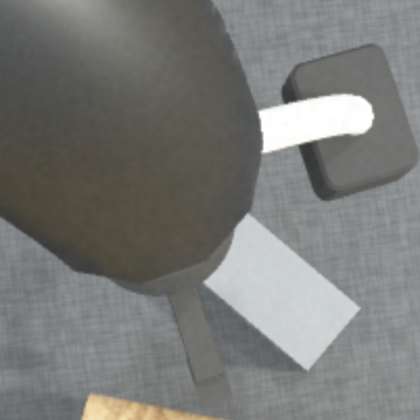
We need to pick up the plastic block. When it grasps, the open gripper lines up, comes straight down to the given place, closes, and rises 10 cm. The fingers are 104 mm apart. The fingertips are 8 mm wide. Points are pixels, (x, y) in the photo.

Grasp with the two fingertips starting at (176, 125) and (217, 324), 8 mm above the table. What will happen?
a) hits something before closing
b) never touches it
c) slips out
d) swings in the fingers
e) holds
c
